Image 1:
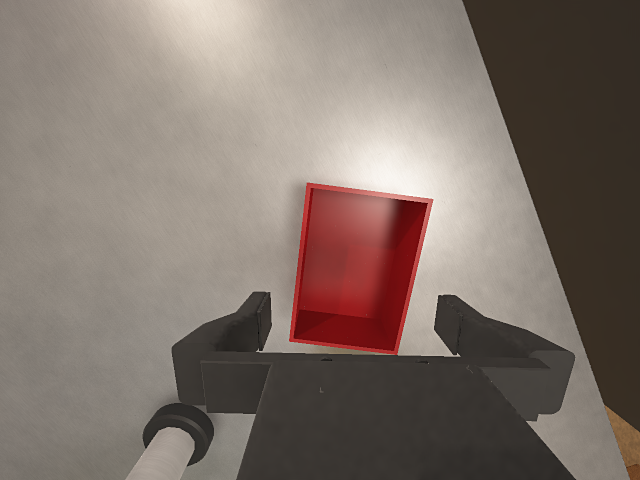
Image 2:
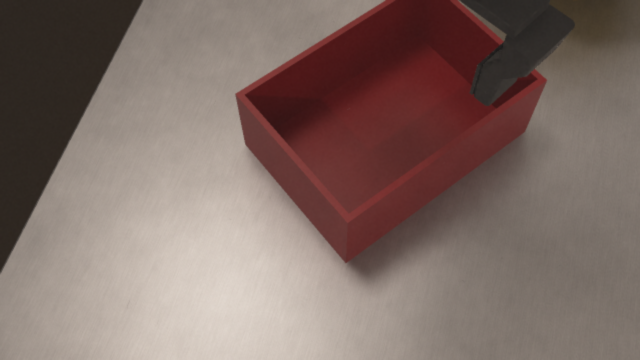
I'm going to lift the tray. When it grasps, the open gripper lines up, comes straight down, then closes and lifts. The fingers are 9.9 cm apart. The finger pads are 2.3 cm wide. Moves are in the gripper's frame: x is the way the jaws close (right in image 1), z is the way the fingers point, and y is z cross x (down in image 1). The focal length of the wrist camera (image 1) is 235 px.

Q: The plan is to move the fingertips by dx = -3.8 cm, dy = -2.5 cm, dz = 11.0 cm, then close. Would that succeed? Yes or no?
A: Yes
